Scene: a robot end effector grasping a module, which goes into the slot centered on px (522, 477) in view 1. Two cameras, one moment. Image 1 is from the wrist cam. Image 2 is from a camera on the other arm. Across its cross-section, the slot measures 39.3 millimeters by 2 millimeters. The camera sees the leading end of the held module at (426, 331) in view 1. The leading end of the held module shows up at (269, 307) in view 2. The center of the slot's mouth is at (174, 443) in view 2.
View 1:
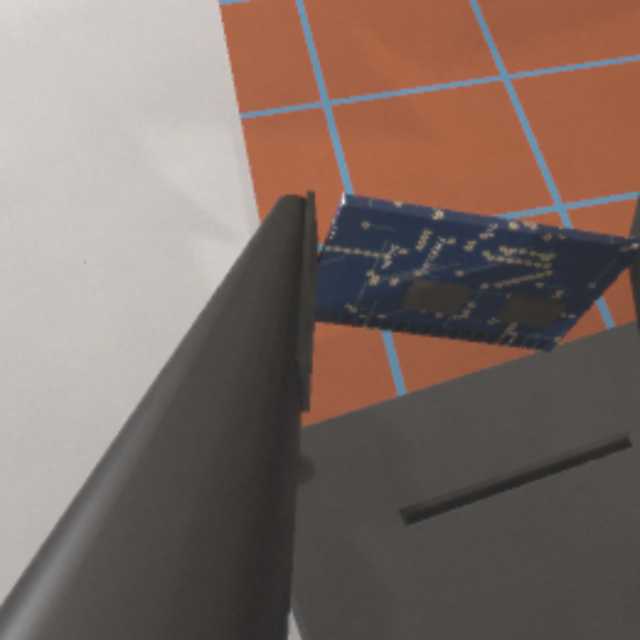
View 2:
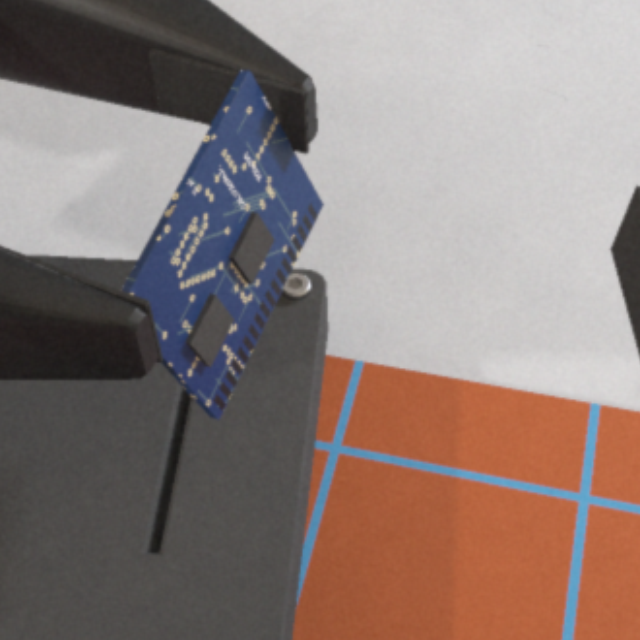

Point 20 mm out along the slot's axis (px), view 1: (533, 409)
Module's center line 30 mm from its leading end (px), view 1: (490, 234)
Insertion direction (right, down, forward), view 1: [-0.01, 0.64, 0.77]
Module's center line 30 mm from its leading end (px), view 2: (192, 197)
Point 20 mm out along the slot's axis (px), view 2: (159, 371)
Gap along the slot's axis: 2.39 cm
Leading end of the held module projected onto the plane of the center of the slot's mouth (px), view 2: (278, 398)
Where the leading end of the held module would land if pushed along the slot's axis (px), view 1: (424, 417)
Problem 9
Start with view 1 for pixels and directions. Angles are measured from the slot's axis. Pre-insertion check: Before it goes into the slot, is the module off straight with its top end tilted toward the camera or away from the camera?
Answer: Its top end is tilted 10° toward the camera.
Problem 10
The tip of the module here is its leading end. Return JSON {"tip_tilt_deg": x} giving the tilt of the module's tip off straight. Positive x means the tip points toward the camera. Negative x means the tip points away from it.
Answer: {"tip_tilt_deg": -10}
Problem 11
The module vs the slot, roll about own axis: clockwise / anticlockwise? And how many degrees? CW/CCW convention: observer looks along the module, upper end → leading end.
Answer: Clockwise, 21°
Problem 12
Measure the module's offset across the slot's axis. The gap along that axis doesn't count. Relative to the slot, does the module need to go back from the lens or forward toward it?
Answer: Forward toward the lens, 9.2 mm.
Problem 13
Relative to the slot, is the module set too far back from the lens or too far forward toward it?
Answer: Too far back from the lens, 9.2 mm.
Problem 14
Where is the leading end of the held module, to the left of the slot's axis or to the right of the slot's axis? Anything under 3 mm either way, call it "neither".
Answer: Left
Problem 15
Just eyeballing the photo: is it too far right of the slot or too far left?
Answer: It's too far left.
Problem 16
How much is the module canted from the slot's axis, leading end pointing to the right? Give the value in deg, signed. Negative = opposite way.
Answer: -16
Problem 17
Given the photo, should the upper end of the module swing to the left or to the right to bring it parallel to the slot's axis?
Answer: Left
